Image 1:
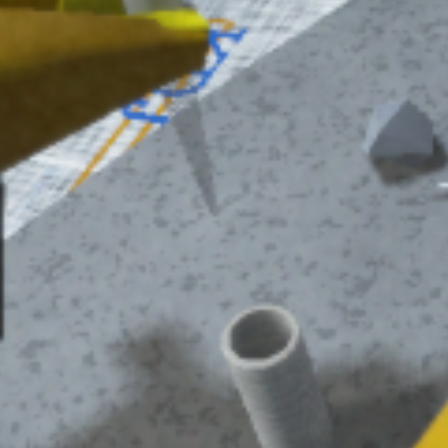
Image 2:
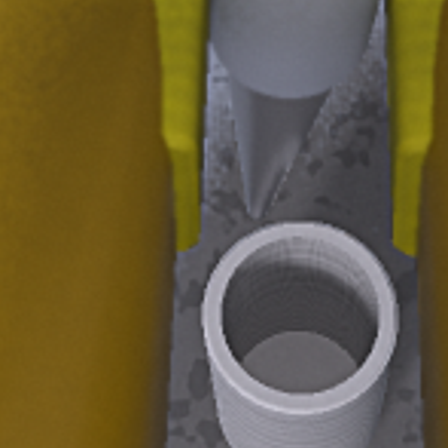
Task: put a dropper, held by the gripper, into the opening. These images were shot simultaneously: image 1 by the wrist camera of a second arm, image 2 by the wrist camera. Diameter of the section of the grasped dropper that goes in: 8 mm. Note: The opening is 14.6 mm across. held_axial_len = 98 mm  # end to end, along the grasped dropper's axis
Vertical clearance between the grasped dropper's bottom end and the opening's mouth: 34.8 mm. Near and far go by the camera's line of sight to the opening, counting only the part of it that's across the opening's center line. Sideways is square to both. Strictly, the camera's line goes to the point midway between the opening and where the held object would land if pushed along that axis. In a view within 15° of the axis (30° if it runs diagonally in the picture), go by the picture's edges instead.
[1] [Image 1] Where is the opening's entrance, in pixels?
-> [260, 334]
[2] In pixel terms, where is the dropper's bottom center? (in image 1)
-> [215, 213]
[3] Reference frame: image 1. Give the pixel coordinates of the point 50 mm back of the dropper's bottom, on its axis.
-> [157, 15]
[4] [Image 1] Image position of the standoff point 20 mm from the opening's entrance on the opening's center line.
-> [239, 273]
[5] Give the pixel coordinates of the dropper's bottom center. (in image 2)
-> [257, 209]
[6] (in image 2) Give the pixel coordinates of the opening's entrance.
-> [300, 314]
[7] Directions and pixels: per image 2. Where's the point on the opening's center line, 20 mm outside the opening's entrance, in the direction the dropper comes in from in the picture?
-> [300, 259]
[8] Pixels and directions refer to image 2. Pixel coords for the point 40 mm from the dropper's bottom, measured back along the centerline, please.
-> [288, 22]
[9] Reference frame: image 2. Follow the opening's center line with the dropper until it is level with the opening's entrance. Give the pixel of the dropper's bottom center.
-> [263, 313]
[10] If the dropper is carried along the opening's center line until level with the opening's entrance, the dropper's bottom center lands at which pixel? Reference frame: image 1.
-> [253, 325]
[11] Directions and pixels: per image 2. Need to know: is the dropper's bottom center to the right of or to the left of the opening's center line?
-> left
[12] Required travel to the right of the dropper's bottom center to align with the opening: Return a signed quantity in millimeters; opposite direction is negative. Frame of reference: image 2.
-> 3.4
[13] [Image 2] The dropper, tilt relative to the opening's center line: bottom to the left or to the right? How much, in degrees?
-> left, 3.5 degrees
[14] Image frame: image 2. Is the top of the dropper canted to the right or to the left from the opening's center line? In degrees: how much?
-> right, 3.5 degrees
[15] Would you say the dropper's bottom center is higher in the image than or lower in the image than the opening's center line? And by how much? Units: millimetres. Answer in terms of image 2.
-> higher, 0.2 mm
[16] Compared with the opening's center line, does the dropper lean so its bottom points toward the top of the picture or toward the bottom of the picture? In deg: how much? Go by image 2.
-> 0.0 degrees
